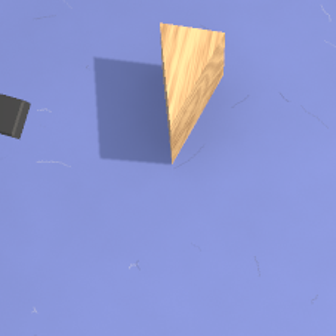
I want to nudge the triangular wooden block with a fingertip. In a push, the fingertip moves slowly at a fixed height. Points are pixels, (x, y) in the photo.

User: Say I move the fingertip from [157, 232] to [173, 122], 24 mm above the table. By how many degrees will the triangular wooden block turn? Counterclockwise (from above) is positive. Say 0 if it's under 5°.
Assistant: 0
